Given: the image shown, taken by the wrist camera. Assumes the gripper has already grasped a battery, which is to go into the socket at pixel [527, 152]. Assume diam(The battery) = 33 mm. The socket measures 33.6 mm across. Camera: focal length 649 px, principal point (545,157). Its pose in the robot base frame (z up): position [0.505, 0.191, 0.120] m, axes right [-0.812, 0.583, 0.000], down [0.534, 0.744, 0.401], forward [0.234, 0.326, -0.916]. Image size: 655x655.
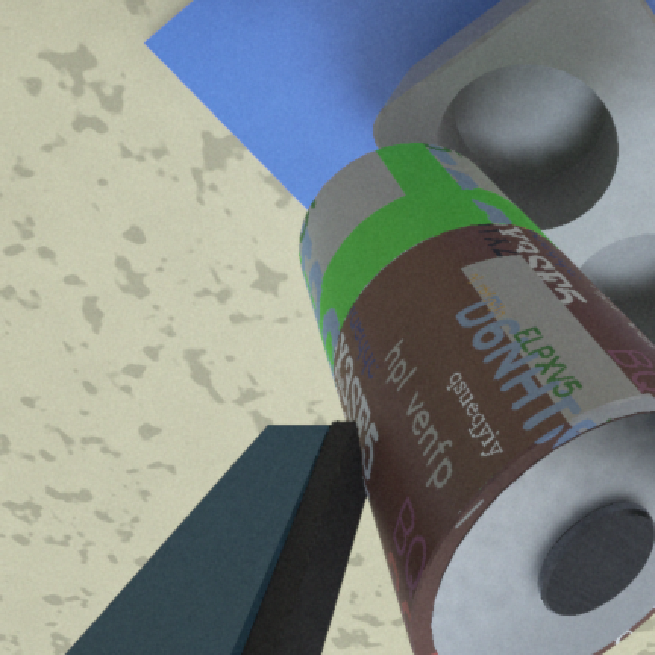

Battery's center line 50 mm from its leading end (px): (539,460)
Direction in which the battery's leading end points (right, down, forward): [-0.45, -0.36, 0.82]
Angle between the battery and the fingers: 26.9 deg
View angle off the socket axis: 23.2 deg
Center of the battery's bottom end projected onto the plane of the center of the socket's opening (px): (422,188)
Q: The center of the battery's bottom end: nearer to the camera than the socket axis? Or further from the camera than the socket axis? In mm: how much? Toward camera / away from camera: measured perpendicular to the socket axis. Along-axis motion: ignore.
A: Further, 12.2 mm
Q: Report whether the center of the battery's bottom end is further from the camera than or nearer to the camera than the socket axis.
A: Further
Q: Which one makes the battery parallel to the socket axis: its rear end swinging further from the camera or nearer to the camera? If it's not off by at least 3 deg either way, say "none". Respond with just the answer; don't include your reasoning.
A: Further
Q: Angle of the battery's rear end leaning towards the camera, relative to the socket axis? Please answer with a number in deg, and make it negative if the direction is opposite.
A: +7.3
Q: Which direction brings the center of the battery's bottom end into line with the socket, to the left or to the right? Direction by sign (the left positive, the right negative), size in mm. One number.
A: -17.4
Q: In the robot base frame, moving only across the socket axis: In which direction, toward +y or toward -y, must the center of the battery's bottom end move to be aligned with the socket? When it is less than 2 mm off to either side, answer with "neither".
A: +y
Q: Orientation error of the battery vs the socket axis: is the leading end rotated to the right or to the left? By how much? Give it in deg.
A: Left, 25.9 deg
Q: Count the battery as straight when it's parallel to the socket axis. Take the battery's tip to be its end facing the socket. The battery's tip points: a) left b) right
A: a
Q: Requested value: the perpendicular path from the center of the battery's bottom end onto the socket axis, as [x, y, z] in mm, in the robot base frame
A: [-20.5, 5.5, 0.0]
